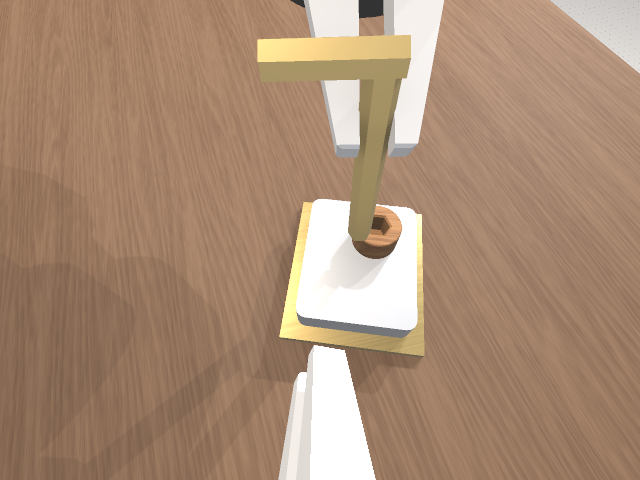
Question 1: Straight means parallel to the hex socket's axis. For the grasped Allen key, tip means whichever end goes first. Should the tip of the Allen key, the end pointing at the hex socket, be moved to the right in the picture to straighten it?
No
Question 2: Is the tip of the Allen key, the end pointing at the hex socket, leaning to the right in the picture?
Yes
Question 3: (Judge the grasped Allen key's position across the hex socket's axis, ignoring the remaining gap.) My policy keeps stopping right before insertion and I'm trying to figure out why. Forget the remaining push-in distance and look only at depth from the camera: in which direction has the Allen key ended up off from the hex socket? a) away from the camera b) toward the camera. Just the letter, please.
b
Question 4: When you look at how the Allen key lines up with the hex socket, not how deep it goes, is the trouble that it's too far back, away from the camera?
No
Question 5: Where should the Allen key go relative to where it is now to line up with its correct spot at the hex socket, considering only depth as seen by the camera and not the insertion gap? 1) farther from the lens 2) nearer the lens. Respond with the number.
1
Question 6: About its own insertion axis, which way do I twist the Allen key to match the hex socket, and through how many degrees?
Clockwise, through 7 degrees.
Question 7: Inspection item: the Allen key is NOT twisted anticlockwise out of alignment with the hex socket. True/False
False
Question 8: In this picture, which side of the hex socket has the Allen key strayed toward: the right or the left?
It has strayed toward the left.
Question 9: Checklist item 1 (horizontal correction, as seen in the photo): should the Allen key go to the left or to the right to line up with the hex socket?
Right
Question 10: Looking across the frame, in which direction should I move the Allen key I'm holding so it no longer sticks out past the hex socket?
To the right.
